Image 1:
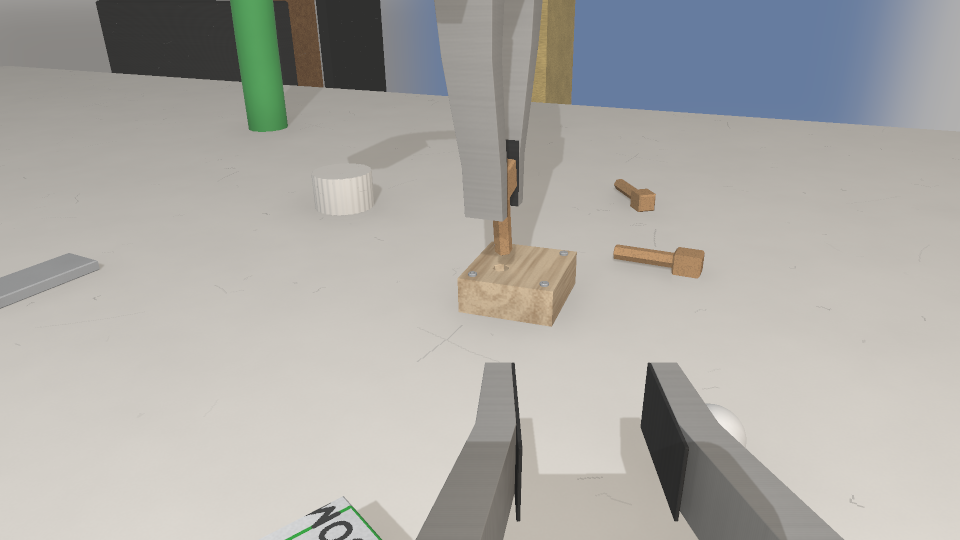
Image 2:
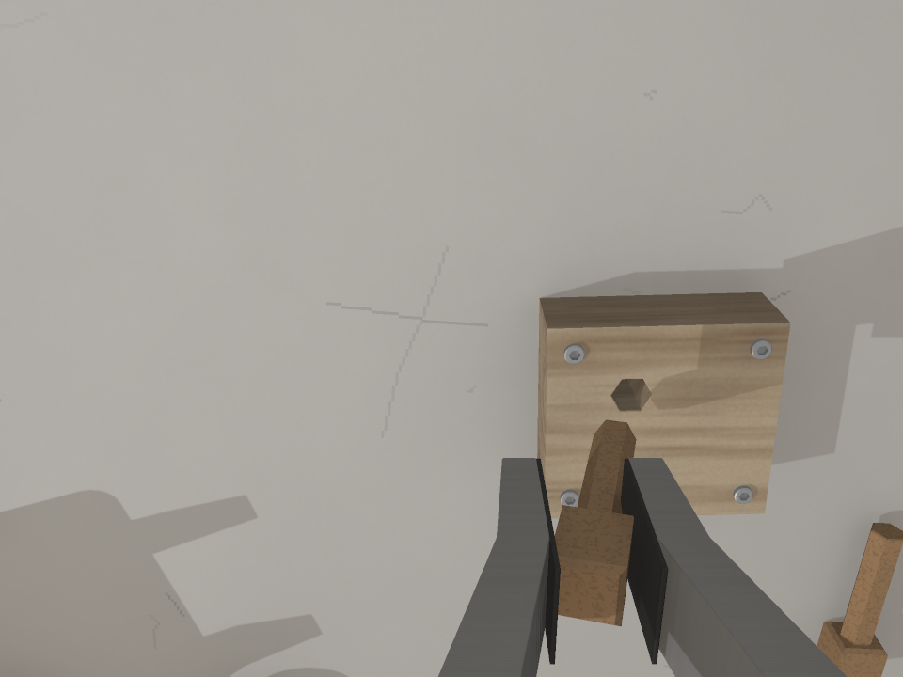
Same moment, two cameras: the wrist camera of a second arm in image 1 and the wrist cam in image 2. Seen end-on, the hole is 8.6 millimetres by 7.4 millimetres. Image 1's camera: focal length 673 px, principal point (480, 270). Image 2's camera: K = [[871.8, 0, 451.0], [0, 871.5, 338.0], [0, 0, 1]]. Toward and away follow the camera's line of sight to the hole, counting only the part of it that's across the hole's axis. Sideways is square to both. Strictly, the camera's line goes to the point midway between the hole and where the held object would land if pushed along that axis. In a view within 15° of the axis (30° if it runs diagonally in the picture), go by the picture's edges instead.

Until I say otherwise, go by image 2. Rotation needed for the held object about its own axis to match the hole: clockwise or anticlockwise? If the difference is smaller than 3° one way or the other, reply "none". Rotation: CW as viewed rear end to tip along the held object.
none
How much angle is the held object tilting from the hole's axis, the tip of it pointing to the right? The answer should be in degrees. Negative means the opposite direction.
15
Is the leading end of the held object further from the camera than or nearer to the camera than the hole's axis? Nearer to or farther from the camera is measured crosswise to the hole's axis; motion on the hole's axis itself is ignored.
Further
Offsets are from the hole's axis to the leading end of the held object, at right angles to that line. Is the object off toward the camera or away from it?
away
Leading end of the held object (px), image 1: (503, 250)
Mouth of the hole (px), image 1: (501, 267)
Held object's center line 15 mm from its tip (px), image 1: (502, 224)
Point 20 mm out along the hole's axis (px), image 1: (500, 229)
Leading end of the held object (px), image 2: (615, 435)
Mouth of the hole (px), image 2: (631, 395)
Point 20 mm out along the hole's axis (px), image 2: (652, 443)
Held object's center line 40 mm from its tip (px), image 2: (590, 565)
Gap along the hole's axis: 11.4 mm
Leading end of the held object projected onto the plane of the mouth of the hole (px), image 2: (605, 409)
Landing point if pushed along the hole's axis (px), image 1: (503, 272)
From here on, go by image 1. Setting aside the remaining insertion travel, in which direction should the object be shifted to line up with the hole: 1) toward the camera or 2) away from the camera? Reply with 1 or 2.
2
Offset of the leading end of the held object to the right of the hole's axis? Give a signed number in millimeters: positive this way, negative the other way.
1.3
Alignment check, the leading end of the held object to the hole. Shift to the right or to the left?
Left
